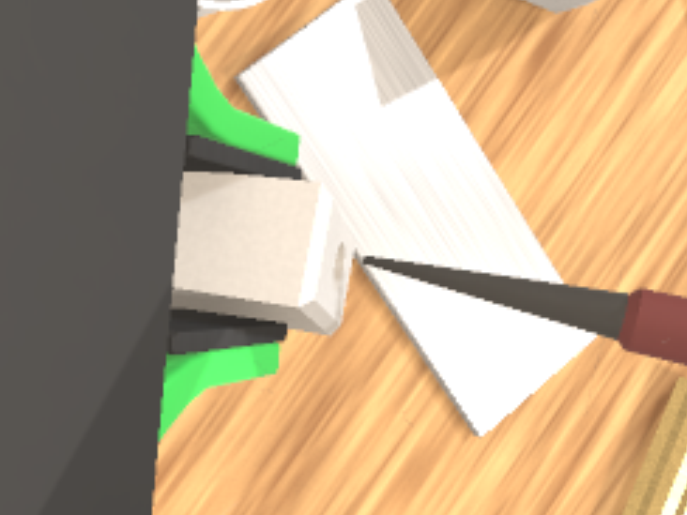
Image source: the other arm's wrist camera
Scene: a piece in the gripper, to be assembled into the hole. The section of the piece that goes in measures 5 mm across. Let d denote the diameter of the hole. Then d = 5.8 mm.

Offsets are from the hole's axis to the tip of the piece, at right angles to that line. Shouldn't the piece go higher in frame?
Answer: No

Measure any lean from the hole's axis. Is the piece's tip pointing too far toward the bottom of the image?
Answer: No
